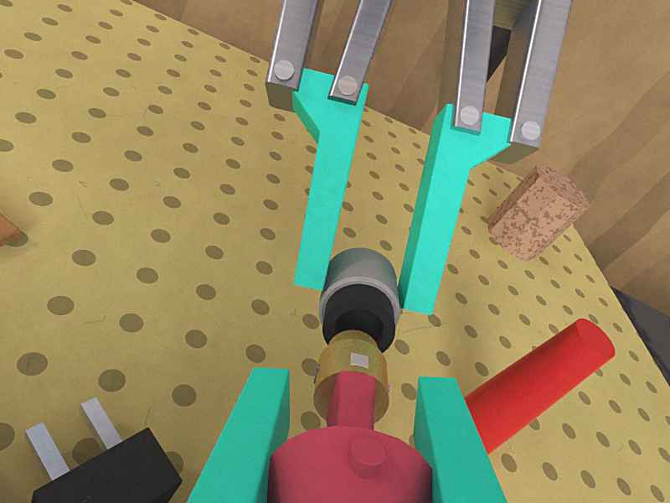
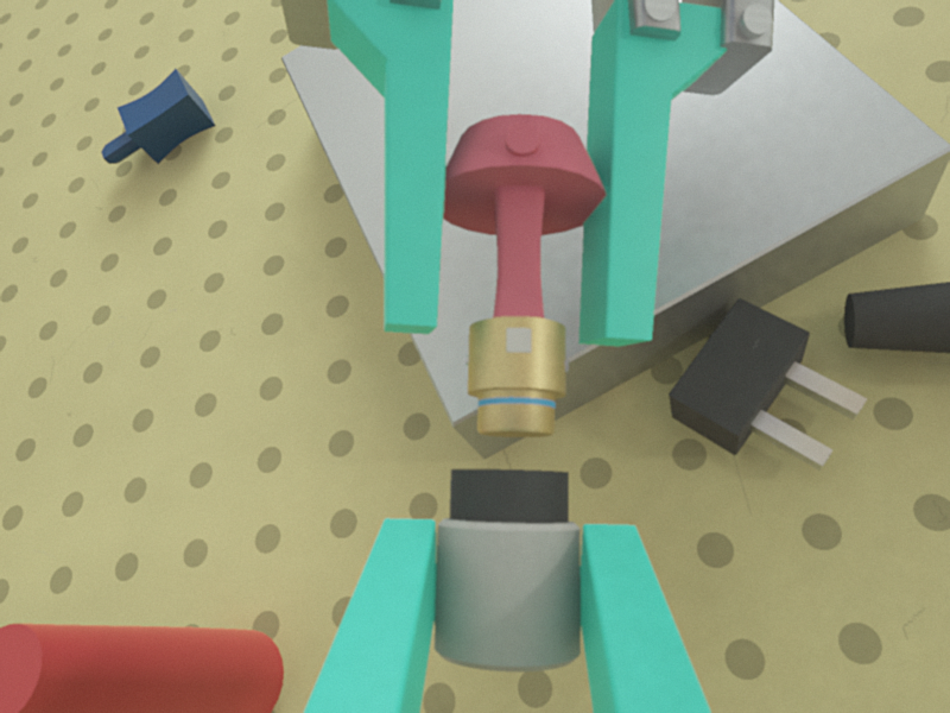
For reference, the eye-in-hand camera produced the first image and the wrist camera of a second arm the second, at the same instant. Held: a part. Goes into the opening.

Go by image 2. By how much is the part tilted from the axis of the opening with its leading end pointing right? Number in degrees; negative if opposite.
0

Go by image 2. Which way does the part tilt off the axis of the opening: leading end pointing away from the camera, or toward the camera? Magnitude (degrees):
toward, 1°

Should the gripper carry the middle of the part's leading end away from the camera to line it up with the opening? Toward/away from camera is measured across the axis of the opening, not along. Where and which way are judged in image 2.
no

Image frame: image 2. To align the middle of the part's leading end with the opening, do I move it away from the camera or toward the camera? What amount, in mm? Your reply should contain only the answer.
toward, 1.7 mm
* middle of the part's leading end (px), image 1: x=352, y=350
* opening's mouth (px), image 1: x=358, y=330
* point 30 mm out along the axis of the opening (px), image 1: x=357, y=432
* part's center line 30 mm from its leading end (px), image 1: x=348, y=464
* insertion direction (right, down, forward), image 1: [0.05, -0.43, 0.90]
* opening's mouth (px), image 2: x=509, y=470
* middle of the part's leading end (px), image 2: x=515, y=434
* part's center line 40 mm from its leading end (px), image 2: x=519, y=173
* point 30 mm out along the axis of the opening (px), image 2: x=512, y=263
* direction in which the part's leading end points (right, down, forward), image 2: [-0.02, 0.98, -0.20]
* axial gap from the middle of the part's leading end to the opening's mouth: 5.2 mm
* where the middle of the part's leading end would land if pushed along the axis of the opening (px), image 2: x=515, y=471
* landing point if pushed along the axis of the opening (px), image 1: x=353, y=335

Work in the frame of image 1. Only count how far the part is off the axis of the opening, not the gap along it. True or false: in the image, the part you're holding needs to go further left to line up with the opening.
False

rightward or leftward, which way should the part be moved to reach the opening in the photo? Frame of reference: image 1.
rightward
